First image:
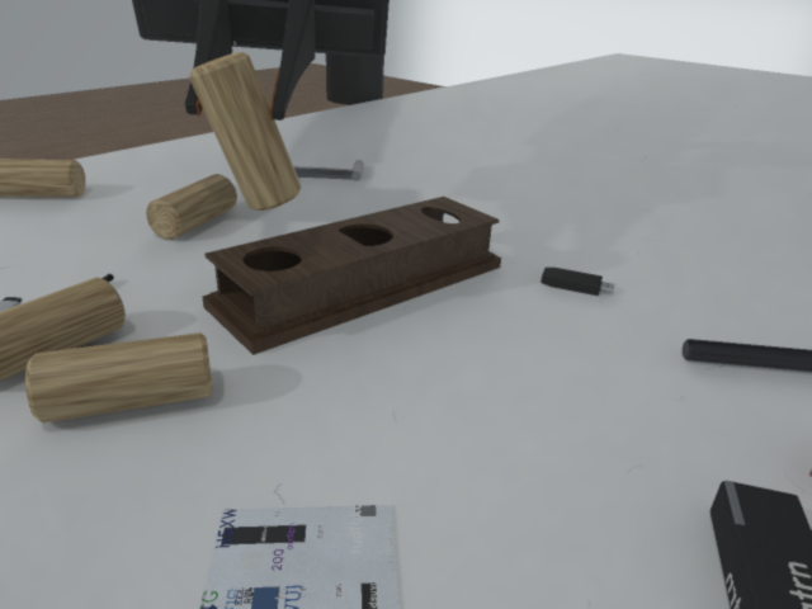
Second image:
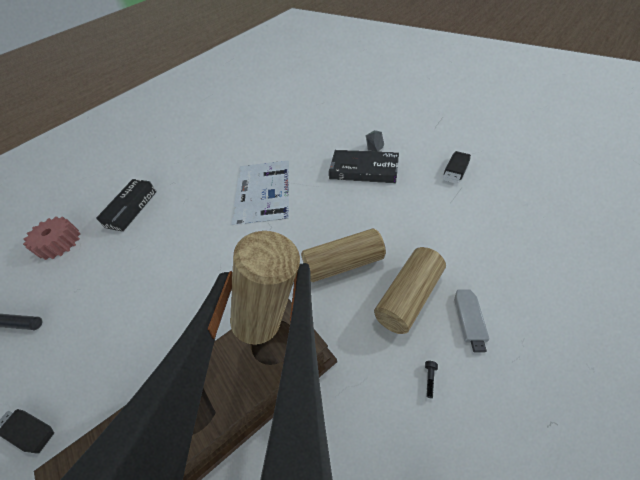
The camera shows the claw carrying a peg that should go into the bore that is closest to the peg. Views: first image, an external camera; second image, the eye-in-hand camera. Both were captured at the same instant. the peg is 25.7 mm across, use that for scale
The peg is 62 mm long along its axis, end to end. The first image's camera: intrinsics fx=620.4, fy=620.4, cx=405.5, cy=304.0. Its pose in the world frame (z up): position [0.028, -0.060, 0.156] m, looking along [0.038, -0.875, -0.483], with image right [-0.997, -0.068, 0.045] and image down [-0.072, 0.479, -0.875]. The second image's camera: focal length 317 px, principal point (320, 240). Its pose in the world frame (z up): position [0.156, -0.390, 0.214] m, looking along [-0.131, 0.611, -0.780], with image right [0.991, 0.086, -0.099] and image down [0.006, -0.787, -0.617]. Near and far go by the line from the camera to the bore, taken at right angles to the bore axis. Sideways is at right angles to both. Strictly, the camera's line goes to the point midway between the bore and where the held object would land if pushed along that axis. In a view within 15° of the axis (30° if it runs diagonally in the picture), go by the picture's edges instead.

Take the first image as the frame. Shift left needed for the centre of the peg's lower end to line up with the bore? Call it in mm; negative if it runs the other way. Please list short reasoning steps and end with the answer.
Bottom at (276, 199), bore at (272, 258)
Gap along the axis ≈ 29.2 mm
Pushed straight in, it lands at (279, 258)
Its miss has a component of 6.9 px right
Scale that way ≈ 2.15 px/mm
Offset = 6.9 / 2.15 = 3.2 mm
Answer: 3.2

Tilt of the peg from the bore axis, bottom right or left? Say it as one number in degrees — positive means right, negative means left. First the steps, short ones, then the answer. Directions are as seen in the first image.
Bottom at (276, 199)
50 mm back along its center line: (229, 90)
If it were straight, that would be at (269, 84)
The difference has a component of 40.7 px left
At about 2.49 px/mm, that's 40.7 / 2.49 = 16.3 mm
Its top leans asin(16.3 / 50) = 19° that way, so its bottom points right
Answer: 19
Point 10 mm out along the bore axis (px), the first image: (271, 239)
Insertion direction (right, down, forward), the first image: [-0.05, 0.87, 0.48]
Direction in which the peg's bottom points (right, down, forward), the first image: [0.28, 0.82, 0.49]
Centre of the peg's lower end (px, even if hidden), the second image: (255, 321)
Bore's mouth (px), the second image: (273, 341)
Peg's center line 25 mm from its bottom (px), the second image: (259, 299)
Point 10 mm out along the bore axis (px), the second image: (269, 334)
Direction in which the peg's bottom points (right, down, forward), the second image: [-0.23, 0.62, 0.75]
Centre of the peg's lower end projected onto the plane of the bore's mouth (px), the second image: (267, 342)
